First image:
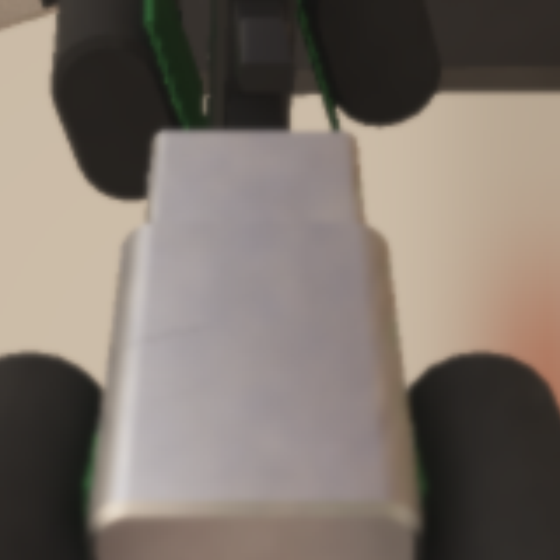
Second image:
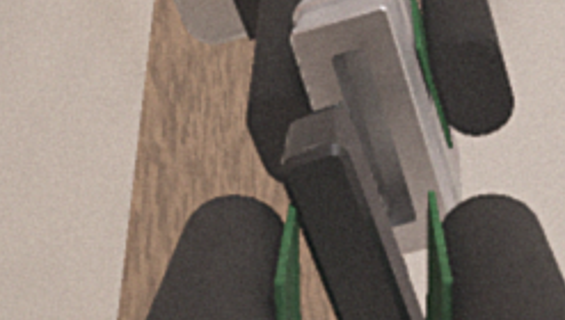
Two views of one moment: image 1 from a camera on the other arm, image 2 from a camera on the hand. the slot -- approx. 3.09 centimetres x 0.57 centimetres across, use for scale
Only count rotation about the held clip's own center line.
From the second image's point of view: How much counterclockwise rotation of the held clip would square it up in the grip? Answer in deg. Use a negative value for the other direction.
-19.3
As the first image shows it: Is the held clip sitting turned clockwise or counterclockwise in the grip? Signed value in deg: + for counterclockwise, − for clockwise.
-19.3
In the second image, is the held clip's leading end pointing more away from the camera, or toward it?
away
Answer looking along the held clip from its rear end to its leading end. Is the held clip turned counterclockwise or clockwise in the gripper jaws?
counterclockwise
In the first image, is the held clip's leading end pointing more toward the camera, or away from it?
toward
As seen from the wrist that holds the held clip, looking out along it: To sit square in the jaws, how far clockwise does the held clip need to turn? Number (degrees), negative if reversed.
+19.3
